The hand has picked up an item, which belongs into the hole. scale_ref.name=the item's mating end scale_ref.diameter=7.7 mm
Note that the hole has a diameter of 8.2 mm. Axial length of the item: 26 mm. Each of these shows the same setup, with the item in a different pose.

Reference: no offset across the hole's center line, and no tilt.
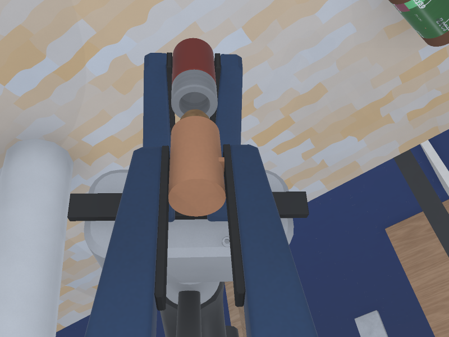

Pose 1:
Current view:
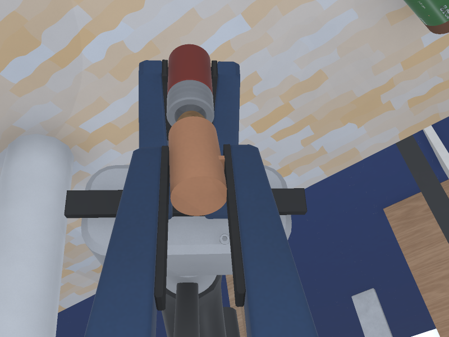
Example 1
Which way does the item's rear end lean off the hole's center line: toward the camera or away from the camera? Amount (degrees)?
5° toward
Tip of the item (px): (191, 120)
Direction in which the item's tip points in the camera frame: [-0.12, -0.69, 0.72]

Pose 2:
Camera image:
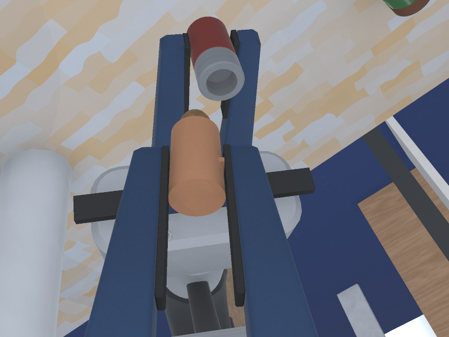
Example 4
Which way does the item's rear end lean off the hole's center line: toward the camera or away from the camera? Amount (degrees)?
2° toward
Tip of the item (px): (194, 118)
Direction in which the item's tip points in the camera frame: [-0.06, -0.71, 0.70]

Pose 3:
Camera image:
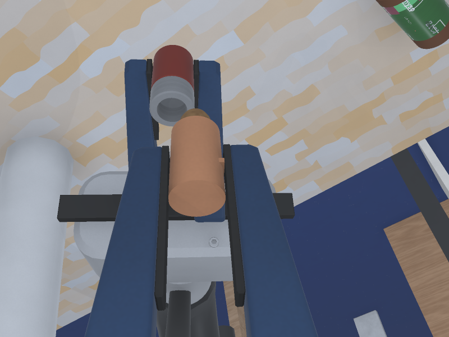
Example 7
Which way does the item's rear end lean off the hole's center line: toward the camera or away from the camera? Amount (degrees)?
1° away
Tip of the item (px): (195, 117)
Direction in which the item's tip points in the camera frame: [-0.06, -0.73, 0.68]

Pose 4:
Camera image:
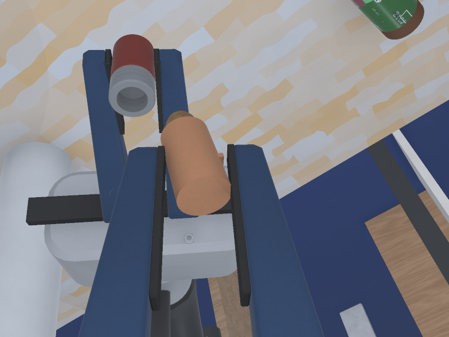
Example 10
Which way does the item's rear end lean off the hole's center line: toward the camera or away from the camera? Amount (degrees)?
1° toward
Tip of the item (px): (179, 120)
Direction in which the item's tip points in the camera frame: [-0.27, -0.68, 0.68]

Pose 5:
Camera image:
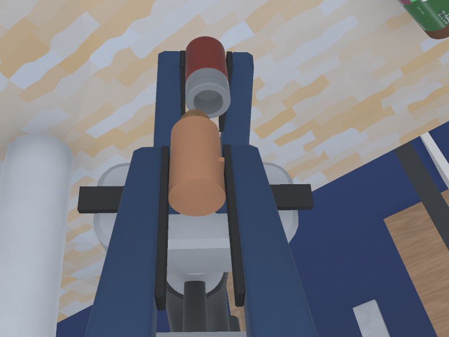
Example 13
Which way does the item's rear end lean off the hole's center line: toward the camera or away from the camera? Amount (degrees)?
1° toward
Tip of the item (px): (194, 118)
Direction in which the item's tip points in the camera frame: [-0.06, -0.71, 0.70]

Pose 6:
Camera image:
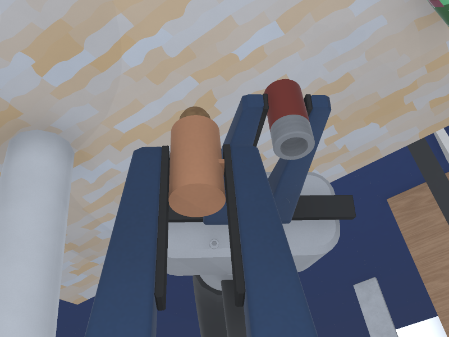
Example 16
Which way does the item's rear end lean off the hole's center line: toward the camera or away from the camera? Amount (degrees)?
0°
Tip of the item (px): (194, 115)
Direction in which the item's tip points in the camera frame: [-0.06, -0.76, 0.64]

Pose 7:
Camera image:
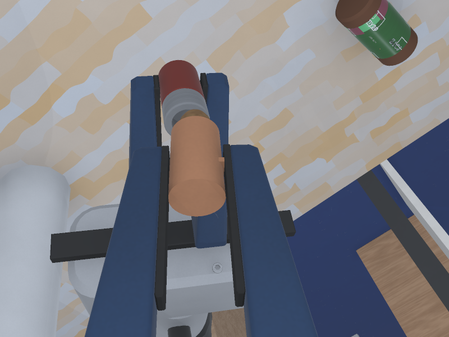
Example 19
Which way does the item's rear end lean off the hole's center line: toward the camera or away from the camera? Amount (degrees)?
4° away
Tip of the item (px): (194, 118)
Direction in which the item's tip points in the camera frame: [-0.06, -0.71, 0.70]
